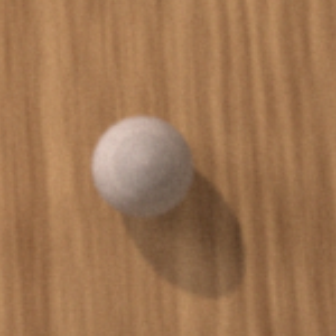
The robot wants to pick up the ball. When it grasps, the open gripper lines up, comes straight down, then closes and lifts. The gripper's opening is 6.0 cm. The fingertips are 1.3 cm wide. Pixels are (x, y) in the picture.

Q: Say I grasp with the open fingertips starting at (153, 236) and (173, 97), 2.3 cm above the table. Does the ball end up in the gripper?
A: Yes.
